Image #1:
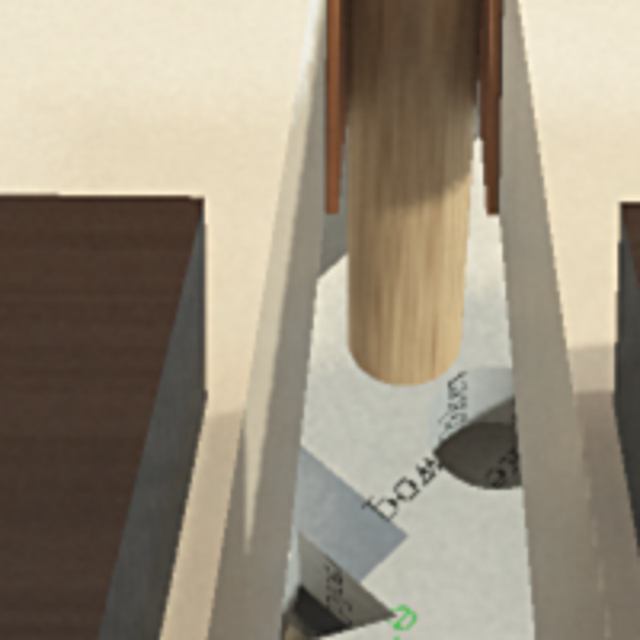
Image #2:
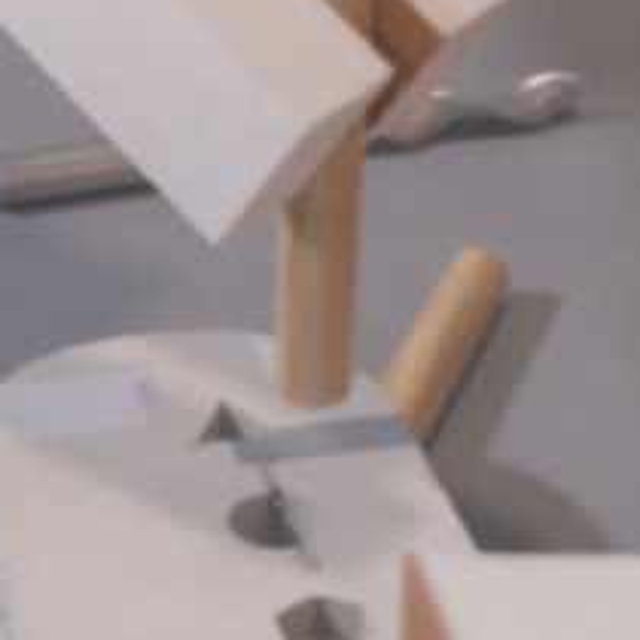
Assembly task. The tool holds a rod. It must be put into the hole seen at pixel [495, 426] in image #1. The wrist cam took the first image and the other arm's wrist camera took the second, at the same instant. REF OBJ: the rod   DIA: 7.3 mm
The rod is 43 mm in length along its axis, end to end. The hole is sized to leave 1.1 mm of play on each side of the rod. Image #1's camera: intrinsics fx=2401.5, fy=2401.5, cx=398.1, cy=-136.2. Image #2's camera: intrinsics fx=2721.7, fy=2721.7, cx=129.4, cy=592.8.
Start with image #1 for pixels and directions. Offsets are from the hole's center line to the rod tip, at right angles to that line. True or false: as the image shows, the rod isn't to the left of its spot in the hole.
False
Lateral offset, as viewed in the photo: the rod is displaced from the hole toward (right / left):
Left
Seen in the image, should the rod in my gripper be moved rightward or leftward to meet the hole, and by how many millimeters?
Rightward, 6.2 mm
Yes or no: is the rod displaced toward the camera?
Yes
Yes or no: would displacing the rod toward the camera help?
No
